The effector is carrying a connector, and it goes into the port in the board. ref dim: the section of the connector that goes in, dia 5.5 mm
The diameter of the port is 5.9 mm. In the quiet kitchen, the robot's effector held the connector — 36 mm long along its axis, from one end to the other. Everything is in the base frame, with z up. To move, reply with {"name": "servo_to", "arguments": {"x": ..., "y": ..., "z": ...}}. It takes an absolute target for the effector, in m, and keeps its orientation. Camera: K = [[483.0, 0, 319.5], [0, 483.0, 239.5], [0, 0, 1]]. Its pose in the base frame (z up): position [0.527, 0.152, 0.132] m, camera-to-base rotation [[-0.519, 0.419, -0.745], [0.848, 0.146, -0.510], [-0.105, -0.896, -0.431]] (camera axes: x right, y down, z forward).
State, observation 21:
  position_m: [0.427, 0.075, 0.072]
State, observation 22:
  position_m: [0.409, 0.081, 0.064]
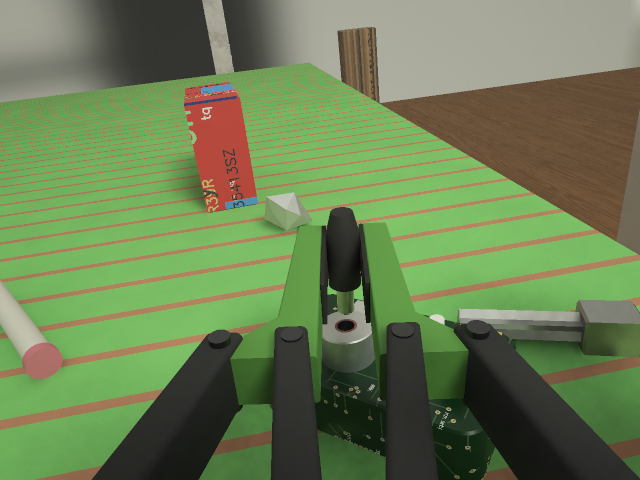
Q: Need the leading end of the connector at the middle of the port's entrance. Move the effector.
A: {"name": "servo_to", "arguments": {"x": 0.407, "y": 0.079, "z": 0.056}}
